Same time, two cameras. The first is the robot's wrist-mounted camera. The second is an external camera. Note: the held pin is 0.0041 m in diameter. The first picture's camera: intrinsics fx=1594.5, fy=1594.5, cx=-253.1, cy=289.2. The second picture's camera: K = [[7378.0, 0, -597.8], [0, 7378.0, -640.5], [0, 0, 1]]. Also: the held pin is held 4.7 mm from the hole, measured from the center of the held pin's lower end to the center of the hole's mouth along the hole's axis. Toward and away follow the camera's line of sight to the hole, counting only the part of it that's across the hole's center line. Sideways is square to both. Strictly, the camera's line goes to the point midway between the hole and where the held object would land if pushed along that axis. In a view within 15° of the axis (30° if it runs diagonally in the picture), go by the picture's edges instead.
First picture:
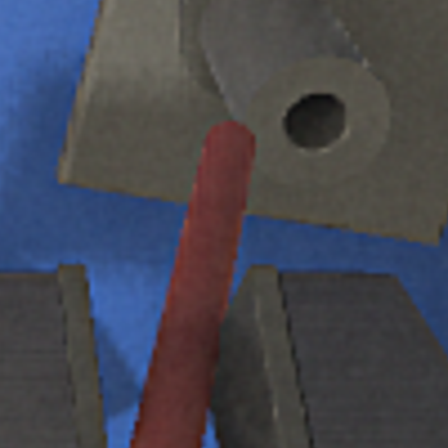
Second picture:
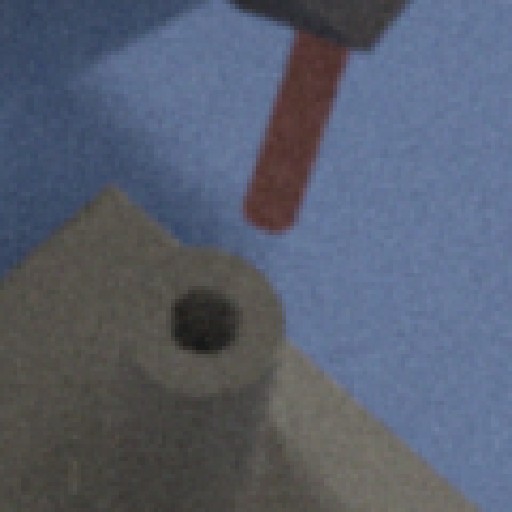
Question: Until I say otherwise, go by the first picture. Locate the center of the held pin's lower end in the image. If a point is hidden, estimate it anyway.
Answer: [230, 144]
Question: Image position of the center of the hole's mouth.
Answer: [316, 123]
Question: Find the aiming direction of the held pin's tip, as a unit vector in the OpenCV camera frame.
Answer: [0.33, -0.48, 0.81]
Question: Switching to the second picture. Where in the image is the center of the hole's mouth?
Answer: [202, 320]
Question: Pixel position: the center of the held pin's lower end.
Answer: [269, 211]
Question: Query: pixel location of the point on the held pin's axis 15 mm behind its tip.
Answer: [312, 74]
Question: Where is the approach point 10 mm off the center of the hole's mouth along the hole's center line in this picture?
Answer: [212, 254]
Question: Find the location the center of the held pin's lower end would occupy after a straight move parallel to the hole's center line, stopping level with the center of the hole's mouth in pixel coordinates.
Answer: [264, 242]
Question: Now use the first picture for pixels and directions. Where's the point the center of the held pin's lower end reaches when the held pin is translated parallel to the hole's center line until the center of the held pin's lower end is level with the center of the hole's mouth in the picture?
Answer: [220, 121]
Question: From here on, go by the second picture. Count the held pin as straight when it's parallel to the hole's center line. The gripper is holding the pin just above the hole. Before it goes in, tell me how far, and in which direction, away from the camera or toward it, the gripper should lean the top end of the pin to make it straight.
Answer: 13 degrees, toward the camera
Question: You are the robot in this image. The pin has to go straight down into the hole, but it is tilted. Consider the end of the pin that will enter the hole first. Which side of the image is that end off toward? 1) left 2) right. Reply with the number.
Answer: 1
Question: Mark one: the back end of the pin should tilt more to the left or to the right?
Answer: left
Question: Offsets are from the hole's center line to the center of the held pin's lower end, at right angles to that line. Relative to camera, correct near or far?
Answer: Near
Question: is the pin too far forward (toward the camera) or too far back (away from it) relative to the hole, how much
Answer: too far back, 7.0 mm
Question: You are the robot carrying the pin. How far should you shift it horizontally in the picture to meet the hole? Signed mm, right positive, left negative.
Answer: -3.5 mm
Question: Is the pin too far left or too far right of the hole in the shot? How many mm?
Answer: Right, 3.5 mm
